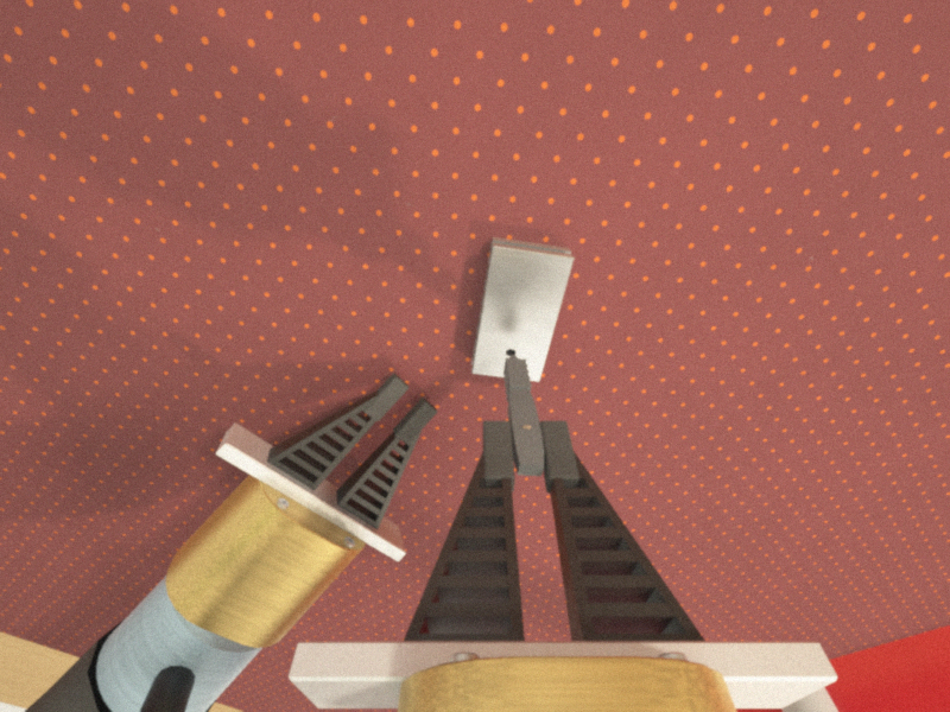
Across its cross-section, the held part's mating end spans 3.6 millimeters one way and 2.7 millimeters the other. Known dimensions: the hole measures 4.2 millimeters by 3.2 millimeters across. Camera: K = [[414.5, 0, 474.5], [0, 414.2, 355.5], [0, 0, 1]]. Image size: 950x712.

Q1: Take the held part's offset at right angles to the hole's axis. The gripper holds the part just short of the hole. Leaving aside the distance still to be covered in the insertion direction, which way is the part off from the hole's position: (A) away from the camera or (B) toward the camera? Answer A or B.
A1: B
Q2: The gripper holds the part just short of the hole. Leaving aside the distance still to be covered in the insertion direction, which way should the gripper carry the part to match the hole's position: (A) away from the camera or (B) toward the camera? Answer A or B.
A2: A
